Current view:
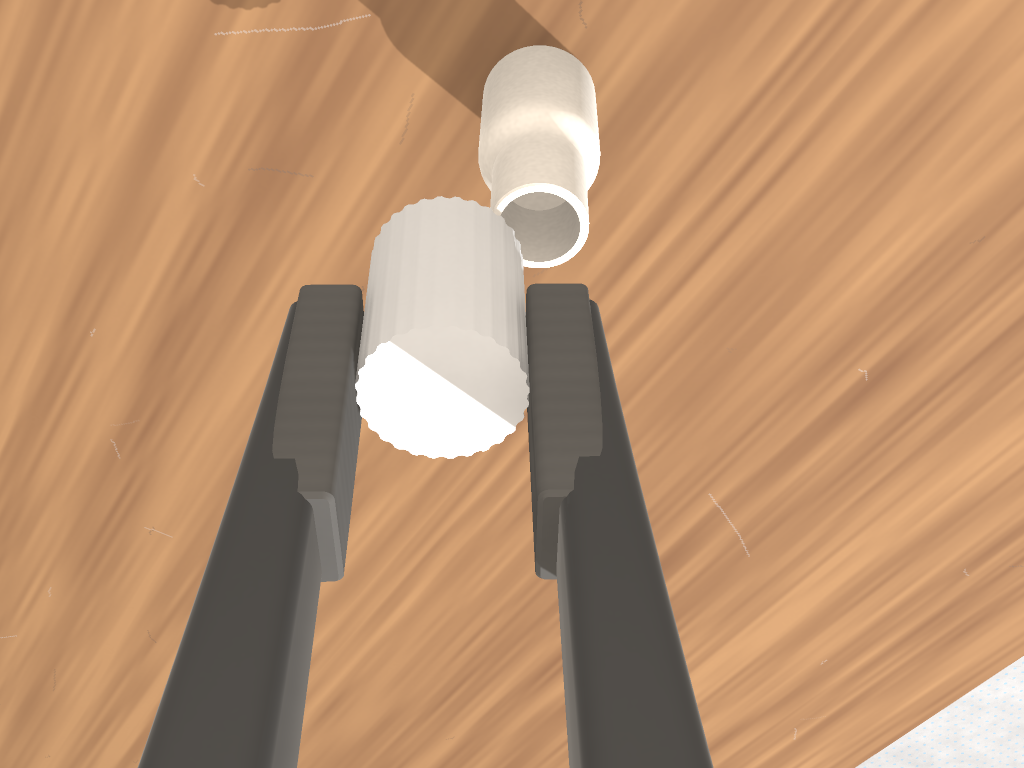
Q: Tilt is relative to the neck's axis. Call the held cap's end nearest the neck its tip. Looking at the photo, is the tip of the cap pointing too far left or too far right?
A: It's pointing too far left.

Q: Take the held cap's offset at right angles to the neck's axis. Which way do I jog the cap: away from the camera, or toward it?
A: toward

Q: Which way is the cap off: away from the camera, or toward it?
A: away

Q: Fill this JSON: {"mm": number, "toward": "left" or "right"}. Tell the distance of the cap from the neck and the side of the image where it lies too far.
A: {"mm": 11.8, "toward": "left"}

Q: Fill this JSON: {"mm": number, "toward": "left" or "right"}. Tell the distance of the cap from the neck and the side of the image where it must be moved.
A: {"mm": 11.8, "toward": "right"}

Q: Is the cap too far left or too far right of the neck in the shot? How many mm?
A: Left, 11.8 mm
